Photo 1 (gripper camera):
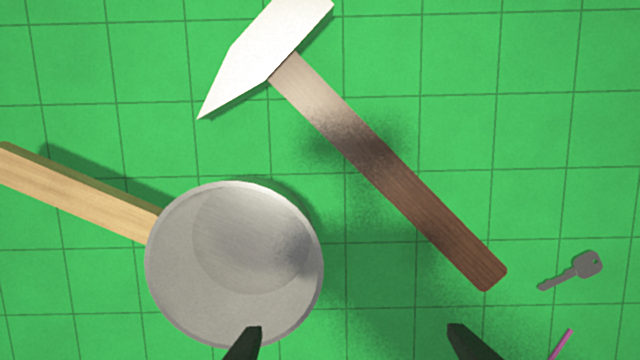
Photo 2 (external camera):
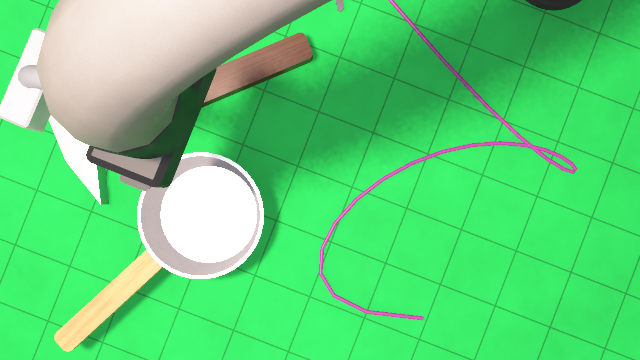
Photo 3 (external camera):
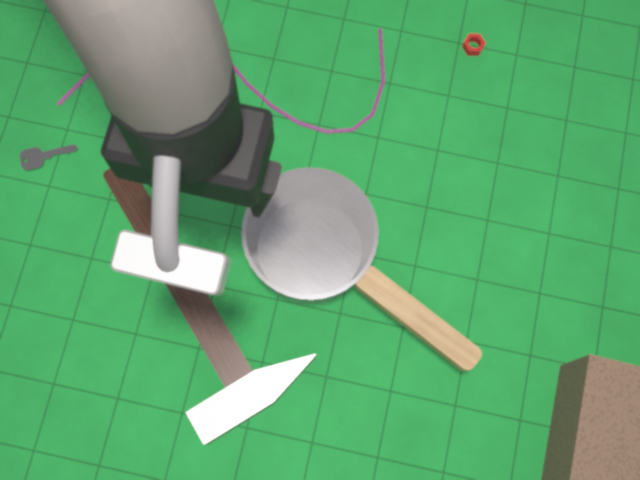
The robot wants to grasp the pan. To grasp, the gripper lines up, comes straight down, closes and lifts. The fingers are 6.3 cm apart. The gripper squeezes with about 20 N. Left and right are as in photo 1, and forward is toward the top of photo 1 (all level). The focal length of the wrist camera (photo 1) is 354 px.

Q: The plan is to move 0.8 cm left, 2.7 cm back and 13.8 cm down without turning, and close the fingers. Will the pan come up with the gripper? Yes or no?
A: Yes

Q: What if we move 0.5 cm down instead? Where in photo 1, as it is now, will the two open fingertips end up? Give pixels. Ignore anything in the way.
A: [264, 323] and [441, 321]

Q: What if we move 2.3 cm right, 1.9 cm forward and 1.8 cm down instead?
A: [327, 259] and [492, 256]

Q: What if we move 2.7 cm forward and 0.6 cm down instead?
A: [262, 249] and [445, 247]

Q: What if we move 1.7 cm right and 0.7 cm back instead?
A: [311, 352] and [493, 349]

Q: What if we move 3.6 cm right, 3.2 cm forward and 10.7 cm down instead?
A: [347, 183] and [448, 181]

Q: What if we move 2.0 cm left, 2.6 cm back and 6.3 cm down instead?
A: [245, 305] and [364, 304]
